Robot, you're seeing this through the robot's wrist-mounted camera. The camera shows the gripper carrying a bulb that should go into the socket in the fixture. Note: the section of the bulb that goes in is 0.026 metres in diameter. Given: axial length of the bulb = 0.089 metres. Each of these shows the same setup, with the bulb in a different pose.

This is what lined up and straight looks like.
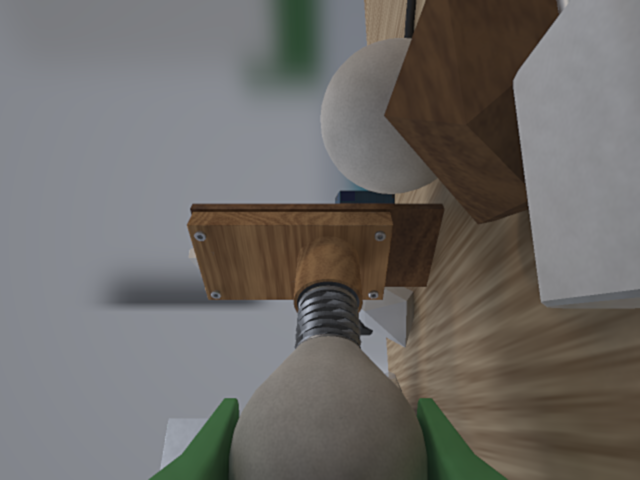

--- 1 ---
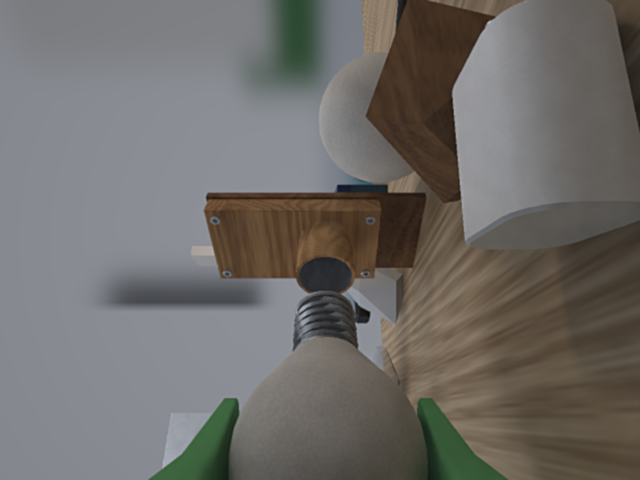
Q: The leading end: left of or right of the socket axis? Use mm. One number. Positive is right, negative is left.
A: 0
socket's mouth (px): (325,276)
